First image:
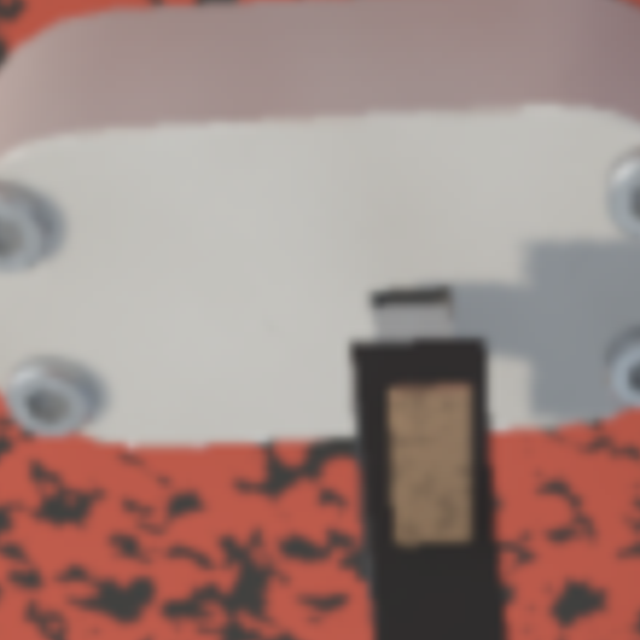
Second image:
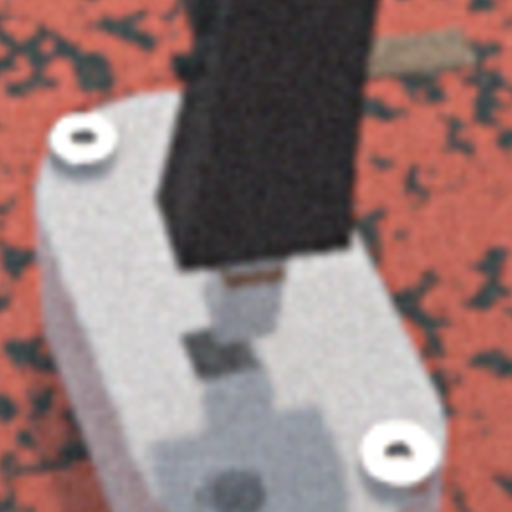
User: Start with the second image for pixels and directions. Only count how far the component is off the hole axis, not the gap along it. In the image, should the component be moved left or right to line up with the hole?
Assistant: Left
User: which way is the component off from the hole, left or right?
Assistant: right
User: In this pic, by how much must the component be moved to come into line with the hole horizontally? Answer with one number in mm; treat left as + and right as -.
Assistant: +1.3 mm
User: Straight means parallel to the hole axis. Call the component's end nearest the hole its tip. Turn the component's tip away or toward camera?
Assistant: toward
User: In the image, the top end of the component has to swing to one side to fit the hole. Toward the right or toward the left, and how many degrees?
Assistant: Toward the left, 5.4°
